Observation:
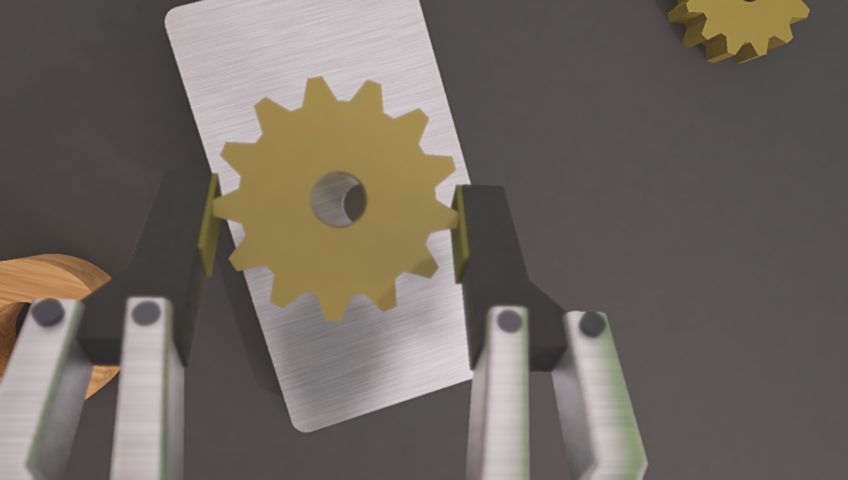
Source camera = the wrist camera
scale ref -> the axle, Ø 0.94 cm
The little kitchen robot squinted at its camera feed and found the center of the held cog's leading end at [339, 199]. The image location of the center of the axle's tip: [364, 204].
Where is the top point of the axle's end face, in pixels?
[364, 183]
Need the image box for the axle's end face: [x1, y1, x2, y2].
[343, 183, 385, 225]
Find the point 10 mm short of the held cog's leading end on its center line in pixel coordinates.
[338, 199]
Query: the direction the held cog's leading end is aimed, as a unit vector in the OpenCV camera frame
[-0.12, -0.06, 0.99]
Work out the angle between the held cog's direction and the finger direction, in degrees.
50°
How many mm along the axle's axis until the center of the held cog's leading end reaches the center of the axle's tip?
Hard to tell from nearly end-on: about 0 to 11 mm. A look from the side would settle it.
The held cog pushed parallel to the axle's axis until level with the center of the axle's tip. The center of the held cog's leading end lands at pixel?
[339, 200]
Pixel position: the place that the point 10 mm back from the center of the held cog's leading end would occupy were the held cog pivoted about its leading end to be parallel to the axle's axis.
[339, 199]
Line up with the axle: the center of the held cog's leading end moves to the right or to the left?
Right
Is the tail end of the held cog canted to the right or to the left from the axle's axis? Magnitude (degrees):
0°
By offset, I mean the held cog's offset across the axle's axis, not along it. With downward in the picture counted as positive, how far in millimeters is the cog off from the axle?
-1 mm
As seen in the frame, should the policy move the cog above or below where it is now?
Below
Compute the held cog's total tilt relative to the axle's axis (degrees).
0°
